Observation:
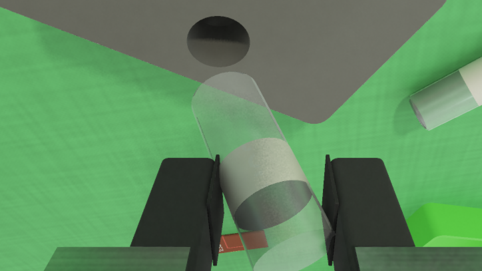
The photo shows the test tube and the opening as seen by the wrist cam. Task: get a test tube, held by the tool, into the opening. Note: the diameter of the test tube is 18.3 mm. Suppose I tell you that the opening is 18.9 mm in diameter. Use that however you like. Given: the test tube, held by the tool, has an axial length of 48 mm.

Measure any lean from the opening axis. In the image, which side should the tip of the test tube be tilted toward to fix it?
Right
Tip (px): [224, 96]
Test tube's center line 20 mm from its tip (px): [249, 152]
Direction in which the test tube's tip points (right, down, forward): [-0.37, -0.73, 0.58]
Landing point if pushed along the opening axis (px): [223, 42]
